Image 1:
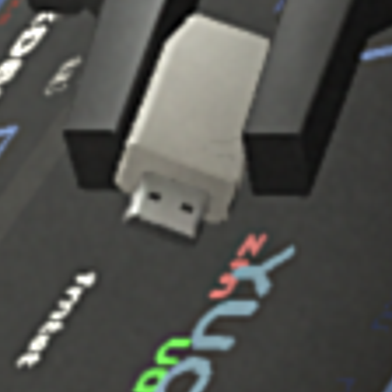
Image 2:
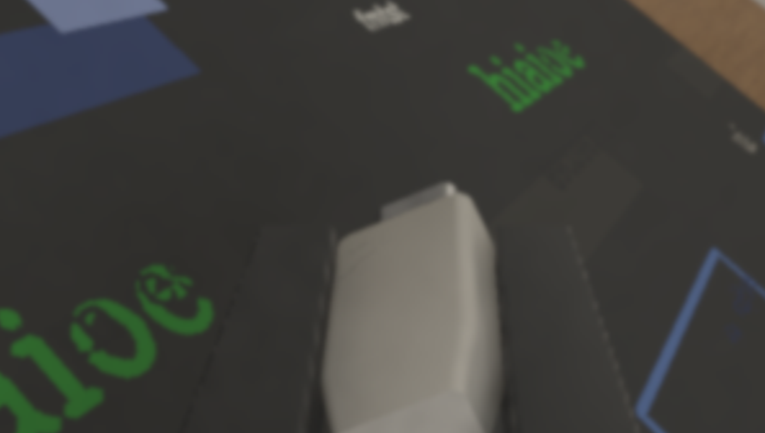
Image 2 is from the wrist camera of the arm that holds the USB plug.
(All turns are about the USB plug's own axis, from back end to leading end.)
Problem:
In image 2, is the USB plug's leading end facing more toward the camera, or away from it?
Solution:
Away

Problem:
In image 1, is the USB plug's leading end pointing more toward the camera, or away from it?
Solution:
Toward

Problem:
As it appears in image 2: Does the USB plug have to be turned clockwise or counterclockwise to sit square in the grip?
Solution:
Clockwise
